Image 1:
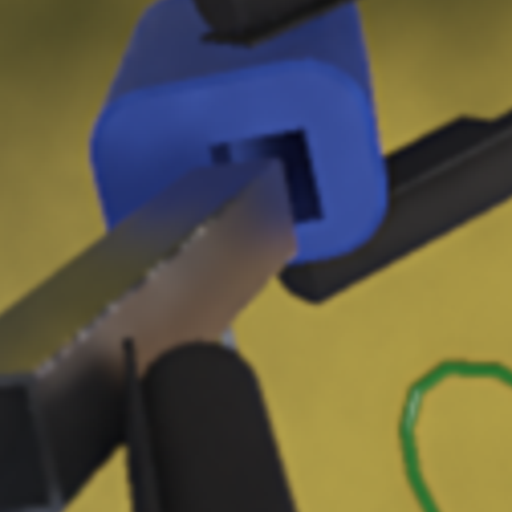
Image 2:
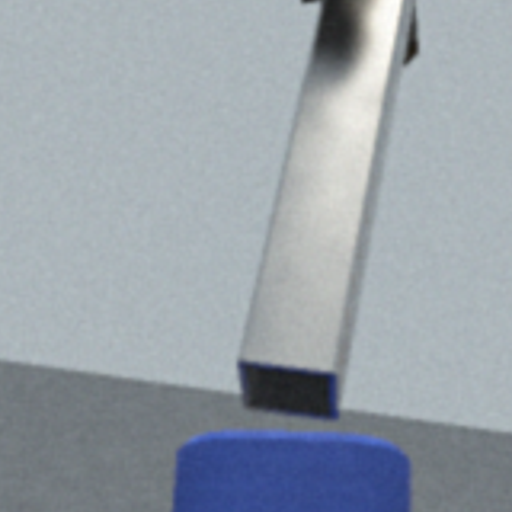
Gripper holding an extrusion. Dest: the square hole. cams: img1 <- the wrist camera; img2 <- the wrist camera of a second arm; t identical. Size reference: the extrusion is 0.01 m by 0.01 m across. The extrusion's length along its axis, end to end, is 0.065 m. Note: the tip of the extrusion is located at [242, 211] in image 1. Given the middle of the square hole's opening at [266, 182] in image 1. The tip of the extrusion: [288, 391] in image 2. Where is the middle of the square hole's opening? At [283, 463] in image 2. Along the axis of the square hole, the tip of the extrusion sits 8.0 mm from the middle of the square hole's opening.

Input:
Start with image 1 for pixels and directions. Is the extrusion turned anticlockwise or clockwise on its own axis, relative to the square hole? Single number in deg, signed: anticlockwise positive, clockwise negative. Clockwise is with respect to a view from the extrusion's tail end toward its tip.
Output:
-0.1

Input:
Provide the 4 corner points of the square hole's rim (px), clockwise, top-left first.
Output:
[208, 145], [305, 127], [325, 219], [229, 236]

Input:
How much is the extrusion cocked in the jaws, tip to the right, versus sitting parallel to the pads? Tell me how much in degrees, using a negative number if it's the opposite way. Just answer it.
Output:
22.6

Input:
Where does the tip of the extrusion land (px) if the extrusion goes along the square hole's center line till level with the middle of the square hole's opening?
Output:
[245, 186]

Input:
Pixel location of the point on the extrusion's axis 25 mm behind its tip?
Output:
[167, 280]

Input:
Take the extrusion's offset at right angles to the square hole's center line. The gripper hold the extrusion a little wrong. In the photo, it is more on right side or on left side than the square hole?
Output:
Left side

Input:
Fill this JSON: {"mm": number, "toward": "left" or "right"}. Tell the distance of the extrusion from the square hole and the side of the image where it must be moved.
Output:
{"mm": 2.2, "toward": "right"}

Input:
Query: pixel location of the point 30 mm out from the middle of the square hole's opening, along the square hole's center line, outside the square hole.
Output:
[259, 287]

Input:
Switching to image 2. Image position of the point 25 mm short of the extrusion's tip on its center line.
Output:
[329, 196]

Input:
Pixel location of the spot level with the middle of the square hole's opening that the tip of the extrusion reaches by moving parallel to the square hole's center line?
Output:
[285, 469]

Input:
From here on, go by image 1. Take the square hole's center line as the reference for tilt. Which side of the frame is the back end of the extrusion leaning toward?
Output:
Left

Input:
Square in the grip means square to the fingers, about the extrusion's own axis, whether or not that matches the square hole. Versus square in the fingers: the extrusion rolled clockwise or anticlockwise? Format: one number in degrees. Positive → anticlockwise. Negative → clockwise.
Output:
10.6

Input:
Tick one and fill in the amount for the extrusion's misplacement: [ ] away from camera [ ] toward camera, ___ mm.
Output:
Away from camera, 0.7 mm

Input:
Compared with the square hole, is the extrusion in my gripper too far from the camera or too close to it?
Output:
It's too far from the camera.

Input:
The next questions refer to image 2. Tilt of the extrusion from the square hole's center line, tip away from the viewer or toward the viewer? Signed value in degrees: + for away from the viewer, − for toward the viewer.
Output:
-11.5

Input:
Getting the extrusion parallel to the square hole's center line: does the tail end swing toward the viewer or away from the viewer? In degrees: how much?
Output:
Toward, 11.5°
